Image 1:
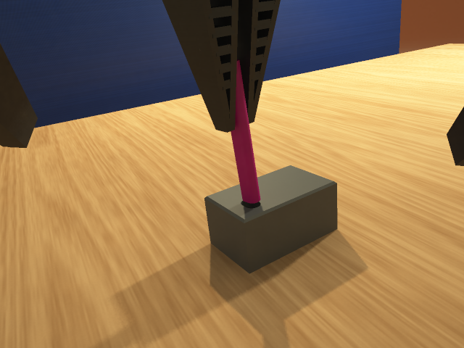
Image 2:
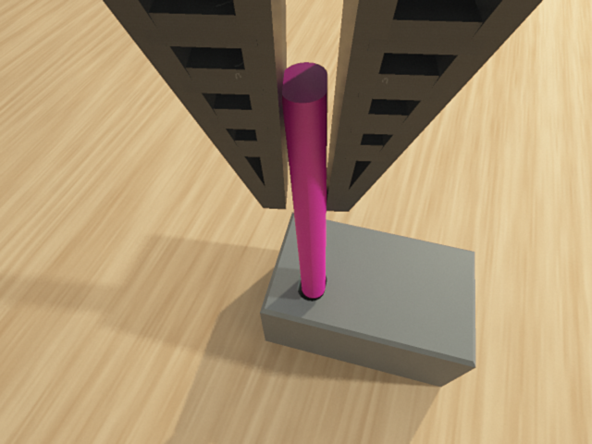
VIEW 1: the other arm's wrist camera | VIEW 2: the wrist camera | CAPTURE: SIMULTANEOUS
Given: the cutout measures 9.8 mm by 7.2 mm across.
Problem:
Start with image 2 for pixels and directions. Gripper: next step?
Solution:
Swing the grasped insert's upper end 4 degrees right, pivoting on its tip. Roll it 12 degrees clockwise, as seen from its upper end. Then guide it straight in.
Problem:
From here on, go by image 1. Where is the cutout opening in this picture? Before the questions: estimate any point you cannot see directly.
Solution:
[250, 203]
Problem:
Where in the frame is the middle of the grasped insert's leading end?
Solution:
[251, 199]
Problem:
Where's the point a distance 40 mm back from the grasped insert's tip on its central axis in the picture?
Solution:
[237, 111]
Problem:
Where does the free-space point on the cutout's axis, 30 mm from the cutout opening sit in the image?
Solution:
[244, 138]
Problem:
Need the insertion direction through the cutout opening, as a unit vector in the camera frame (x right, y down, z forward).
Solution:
[0.11, 0.92, 0.37]
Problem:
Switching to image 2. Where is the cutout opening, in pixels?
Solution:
[312, 283]
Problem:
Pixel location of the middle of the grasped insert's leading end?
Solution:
[313, 282]
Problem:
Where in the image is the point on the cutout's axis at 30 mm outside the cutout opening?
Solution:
[319, 220]
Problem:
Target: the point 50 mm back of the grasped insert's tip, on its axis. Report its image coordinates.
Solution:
[307, 137]
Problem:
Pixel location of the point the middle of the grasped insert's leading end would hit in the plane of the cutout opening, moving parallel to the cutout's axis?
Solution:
[313, 285]
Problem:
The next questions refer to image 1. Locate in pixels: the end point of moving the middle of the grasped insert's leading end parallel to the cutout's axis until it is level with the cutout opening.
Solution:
[251, 203]
